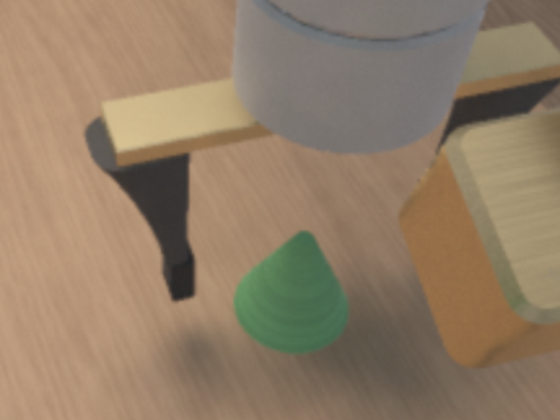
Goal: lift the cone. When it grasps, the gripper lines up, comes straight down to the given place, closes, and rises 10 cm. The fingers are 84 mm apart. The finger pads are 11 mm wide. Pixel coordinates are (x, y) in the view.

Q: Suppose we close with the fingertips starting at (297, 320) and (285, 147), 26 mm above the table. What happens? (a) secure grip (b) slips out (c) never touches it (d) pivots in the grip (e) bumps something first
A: a
